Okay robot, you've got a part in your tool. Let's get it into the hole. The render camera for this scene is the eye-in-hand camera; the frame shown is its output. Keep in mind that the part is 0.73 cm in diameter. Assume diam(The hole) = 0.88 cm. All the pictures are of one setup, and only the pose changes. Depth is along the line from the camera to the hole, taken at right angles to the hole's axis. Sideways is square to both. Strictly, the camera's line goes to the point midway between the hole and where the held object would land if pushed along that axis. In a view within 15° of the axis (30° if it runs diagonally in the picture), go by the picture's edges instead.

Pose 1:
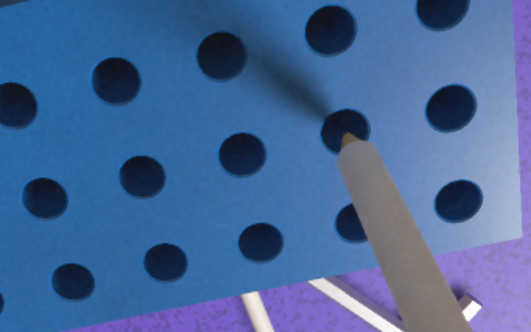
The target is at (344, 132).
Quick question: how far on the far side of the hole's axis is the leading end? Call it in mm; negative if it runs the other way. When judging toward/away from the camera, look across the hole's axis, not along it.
0
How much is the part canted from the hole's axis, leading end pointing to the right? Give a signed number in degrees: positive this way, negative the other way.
0
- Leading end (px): (344, 132)
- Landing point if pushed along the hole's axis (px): (344, 132)

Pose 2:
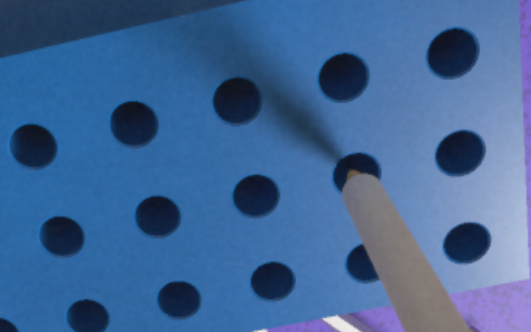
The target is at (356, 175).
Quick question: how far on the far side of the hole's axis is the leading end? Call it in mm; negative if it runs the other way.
-2
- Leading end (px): (350, 170)
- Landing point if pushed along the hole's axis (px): (349, 169)

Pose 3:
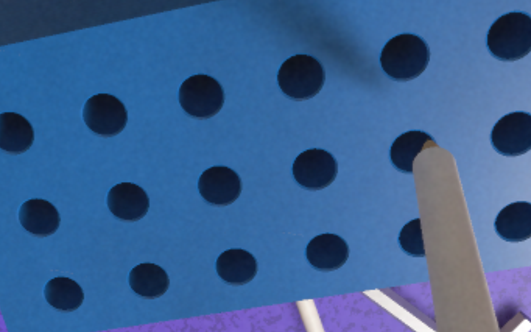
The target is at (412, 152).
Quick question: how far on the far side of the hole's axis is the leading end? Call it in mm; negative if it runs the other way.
-6
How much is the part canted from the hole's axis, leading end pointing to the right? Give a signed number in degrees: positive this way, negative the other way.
5
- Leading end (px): (428, 139)
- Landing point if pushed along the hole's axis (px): (418, 120)

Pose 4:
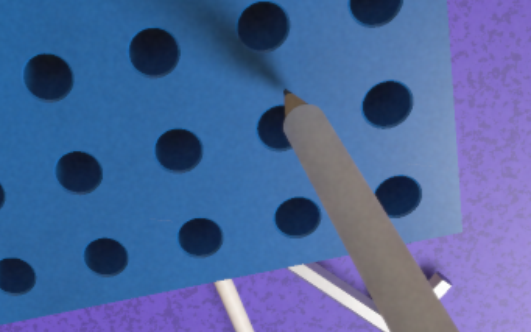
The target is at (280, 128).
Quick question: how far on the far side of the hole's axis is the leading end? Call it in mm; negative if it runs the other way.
-7
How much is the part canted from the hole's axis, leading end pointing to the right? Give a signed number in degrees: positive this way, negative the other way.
-6
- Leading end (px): (285, 90)
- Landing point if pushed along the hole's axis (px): (285, 90)

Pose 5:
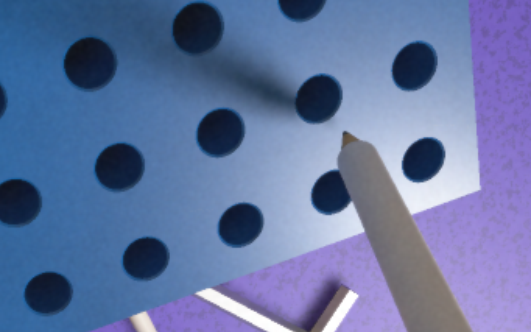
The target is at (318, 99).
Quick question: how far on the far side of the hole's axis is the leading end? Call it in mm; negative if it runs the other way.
8
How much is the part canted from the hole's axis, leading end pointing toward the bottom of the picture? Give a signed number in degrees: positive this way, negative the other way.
-11
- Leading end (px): (344, 132)
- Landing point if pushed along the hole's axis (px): (339, 128)

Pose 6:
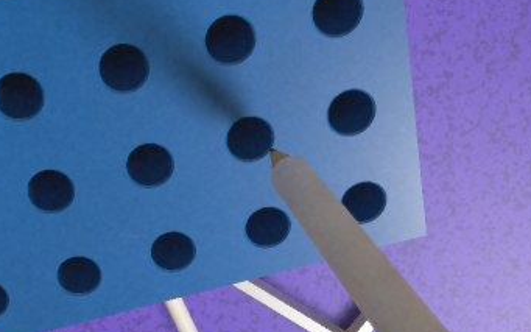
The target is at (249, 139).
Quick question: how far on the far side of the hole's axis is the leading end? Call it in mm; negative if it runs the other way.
3
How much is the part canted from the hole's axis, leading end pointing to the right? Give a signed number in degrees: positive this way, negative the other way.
-5
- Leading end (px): (271, 149)
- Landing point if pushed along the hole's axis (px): (268, 144)

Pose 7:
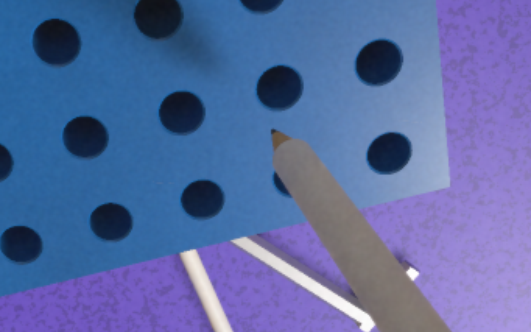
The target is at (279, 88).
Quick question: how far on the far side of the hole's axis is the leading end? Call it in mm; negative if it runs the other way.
2
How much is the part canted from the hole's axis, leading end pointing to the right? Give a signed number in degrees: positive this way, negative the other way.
-4
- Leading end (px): (272, 130)
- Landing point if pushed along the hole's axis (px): (262, 107)

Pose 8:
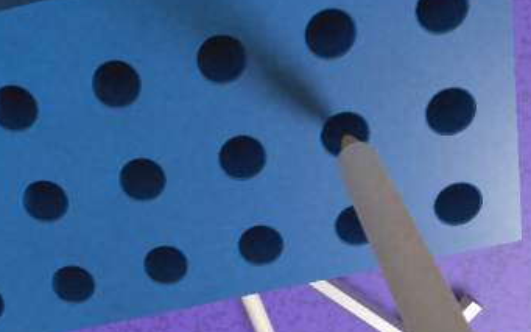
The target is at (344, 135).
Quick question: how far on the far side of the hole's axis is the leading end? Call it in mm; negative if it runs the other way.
0
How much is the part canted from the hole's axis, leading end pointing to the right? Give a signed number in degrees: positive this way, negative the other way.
0
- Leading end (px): (344, 134)
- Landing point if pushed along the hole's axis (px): (344, 133)
